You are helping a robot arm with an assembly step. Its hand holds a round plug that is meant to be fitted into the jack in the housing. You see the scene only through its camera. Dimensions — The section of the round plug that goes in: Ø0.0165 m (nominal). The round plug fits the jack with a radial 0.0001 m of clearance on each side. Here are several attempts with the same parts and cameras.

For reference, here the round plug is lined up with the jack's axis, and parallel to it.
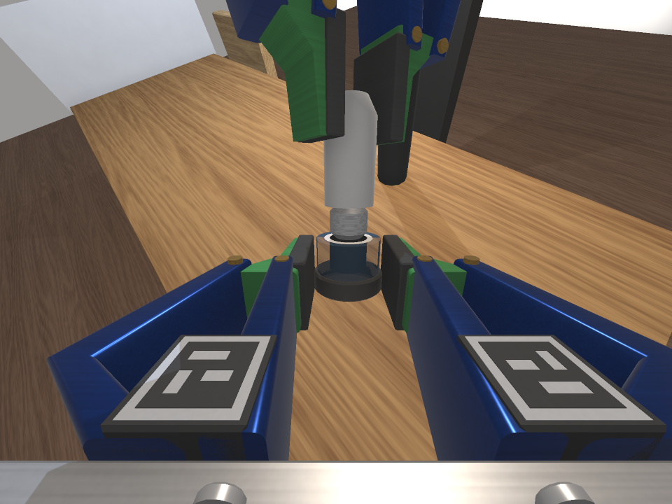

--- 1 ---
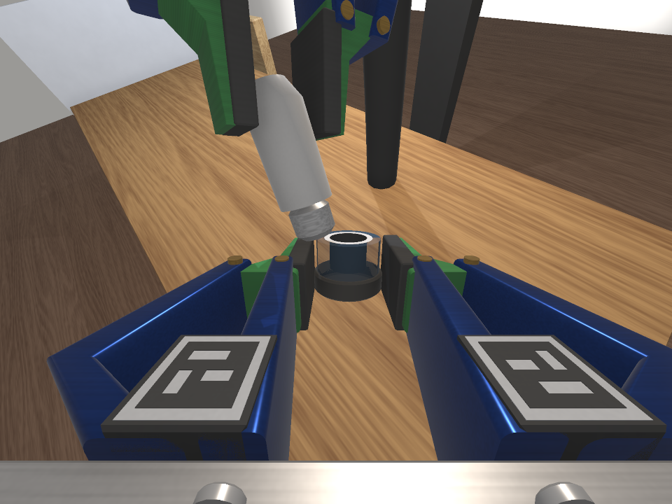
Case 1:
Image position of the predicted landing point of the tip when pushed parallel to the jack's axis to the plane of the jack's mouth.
(317, 243)
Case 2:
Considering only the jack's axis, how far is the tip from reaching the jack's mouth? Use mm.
3 mm

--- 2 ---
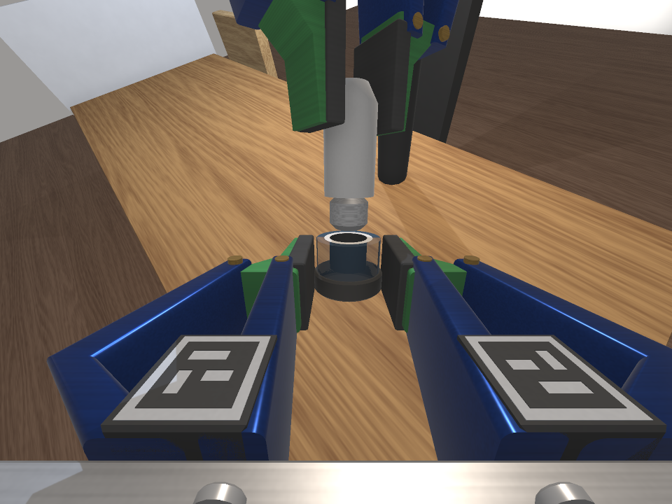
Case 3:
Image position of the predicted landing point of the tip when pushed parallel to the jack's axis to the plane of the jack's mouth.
(348, 237)
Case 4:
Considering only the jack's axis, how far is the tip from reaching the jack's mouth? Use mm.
4 mm

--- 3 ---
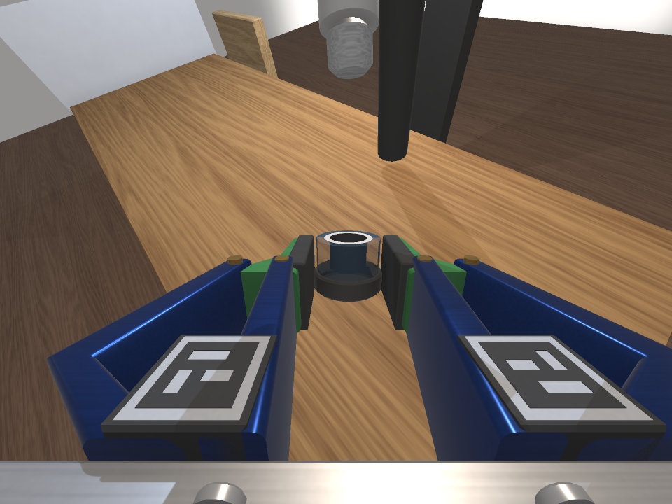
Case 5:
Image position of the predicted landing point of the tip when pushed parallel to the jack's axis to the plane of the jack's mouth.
(348, 237)
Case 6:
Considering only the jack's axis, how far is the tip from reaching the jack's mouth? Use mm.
63 mm

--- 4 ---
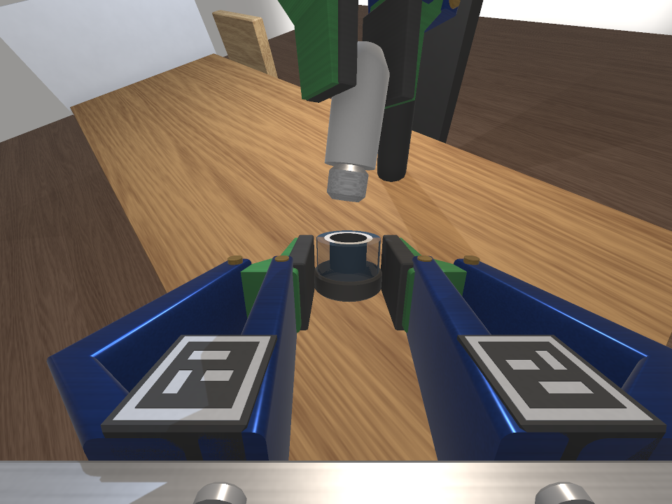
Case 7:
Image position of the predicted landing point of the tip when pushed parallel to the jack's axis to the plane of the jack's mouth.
(344, 237)
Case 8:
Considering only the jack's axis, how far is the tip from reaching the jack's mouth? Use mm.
16 mm

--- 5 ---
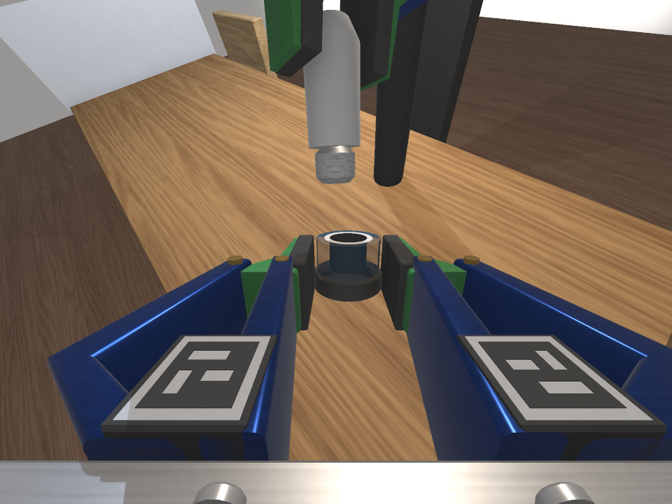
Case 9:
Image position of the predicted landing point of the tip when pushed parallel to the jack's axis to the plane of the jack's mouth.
(335, 236)
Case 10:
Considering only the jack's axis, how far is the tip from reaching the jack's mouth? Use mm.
24 mm

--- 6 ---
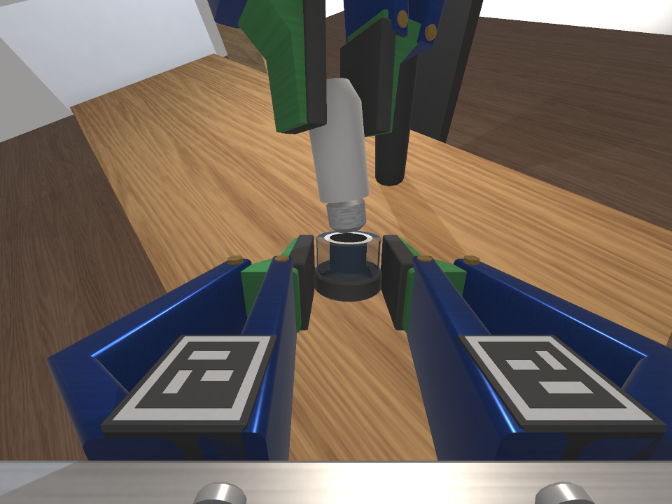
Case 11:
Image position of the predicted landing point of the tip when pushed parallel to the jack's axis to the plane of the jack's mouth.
(348, 237)
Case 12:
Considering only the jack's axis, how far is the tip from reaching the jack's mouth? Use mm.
4 mm

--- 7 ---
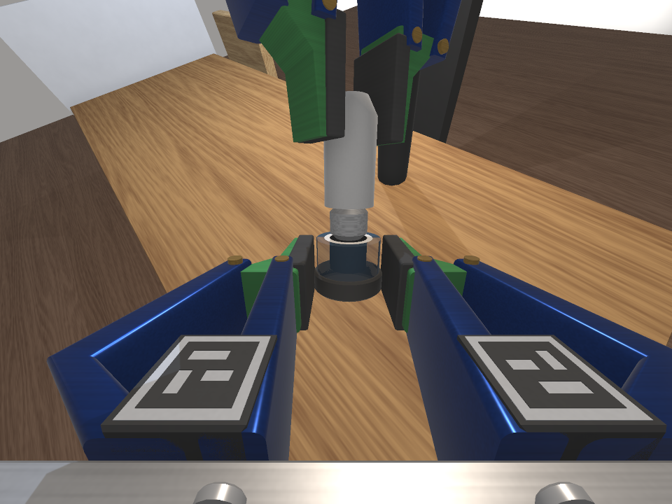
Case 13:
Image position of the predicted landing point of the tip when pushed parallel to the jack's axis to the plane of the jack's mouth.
(348, 237)
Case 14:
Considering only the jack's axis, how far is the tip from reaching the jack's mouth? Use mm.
0 mm
